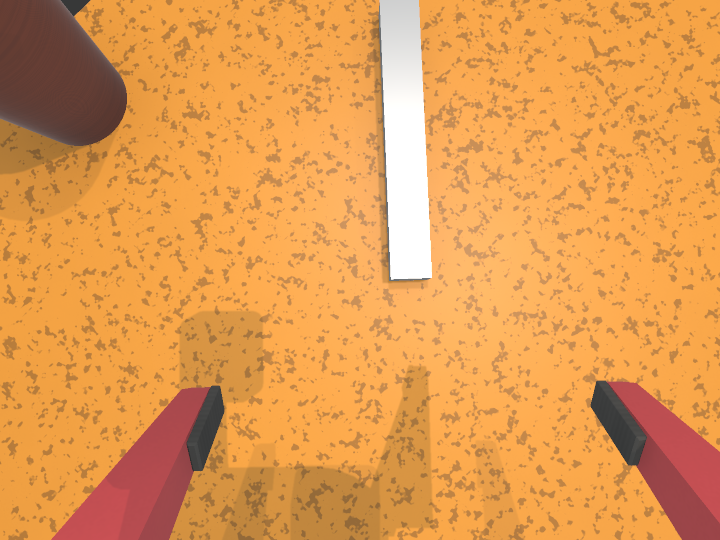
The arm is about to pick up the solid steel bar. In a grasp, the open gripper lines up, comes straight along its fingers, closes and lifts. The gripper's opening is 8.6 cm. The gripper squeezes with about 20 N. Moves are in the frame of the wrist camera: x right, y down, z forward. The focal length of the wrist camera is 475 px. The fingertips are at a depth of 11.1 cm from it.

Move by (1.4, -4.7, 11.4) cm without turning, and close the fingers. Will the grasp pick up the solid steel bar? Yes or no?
No
